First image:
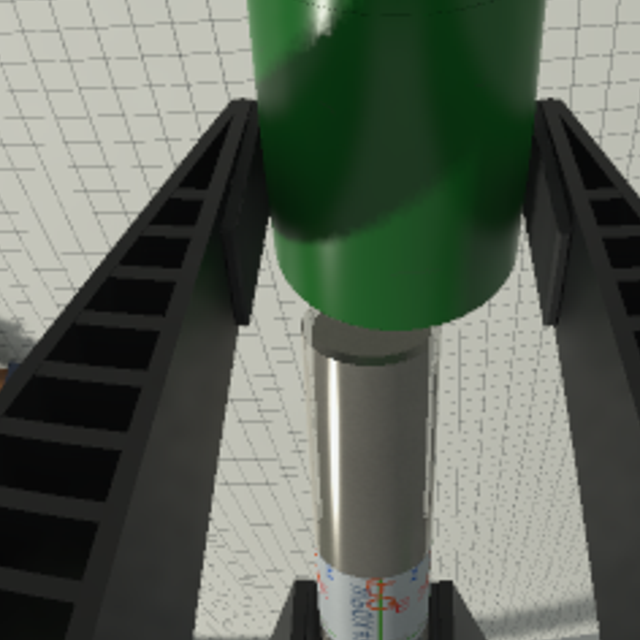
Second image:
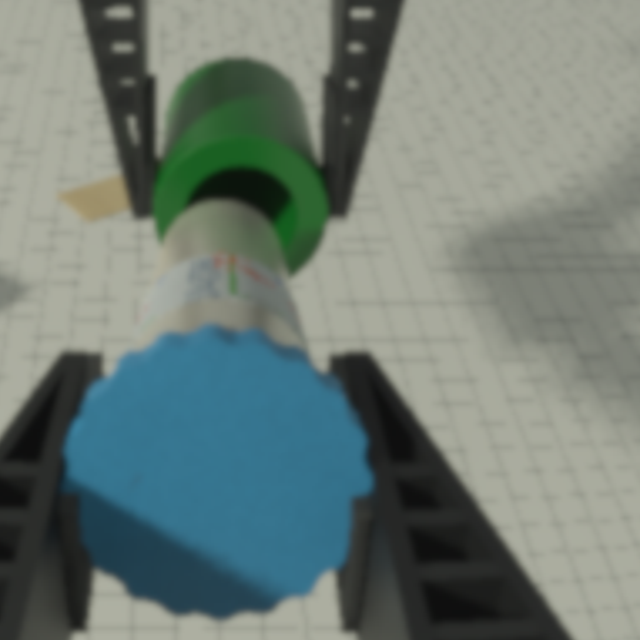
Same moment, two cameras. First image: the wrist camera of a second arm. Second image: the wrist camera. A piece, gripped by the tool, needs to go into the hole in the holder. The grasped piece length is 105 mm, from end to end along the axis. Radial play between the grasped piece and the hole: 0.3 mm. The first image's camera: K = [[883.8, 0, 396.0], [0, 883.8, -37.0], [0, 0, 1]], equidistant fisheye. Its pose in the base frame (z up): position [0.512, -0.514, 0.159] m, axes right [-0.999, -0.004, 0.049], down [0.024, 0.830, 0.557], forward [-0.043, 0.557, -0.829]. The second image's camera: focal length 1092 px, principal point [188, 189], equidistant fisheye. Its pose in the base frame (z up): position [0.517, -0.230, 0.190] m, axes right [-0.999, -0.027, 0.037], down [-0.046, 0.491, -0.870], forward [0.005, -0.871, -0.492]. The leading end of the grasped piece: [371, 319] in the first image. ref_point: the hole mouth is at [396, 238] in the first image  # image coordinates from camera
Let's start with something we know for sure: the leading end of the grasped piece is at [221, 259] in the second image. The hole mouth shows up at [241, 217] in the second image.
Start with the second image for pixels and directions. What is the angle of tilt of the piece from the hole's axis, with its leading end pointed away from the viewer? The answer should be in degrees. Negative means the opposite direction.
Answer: 16
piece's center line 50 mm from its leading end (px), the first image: [372, 529]
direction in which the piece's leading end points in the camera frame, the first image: [0.01, -0.98, -0.20]
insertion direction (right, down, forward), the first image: [0.00, -0.88, -0.47]
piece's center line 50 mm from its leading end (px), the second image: [219, 329]
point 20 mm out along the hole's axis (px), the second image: [243, 265]
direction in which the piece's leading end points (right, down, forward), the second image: [0.03, -0.13, 0.99]
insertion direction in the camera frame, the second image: [0.02, -0.40, 0.92]
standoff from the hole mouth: 0.0183 m
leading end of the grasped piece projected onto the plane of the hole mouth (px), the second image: [220, 216]
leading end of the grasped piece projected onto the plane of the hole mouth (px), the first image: [368, 239]
